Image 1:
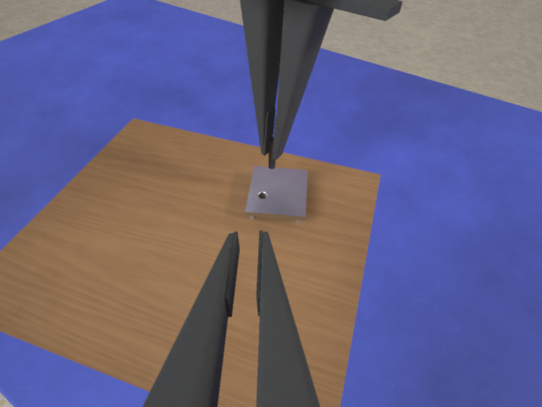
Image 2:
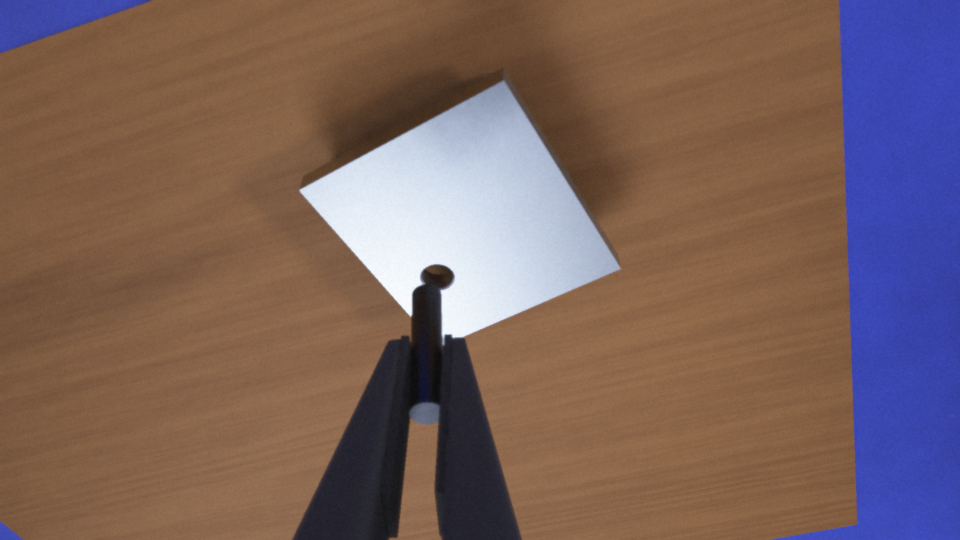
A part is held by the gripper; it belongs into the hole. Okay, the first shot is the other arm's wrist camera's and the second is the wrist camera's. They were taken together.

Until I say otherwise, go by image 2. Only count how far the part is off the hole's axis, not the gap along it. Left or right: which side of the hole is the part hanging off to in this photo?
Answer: left

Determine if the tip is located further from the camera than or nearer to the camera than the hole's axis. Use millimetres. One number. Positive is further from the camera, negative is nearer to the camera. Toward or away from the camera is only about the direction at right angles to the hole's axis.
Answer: -14.9

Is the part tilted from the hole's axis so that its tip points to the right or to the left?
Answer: left

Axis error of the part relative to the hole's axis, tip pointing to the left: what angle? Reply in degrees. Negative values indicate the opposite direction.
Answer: 2
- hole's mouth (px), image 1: (262, 195)
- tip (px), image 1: (271, 166)
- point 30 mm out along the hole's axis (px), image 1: (262, 171)
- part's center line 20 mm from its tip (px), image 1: (272, 149)
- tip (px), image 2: (426, 295)
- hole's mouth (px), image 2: (437, 277)
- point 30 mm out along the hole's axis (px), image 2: (433, 370)
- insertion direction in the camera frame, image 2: [-0.01, -0.64, 0.77]
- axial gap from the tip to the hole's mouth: 23.0 mm
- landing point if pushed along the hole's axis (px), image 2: (430, 227)
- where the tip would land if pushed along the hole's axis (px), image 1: (271, 185)
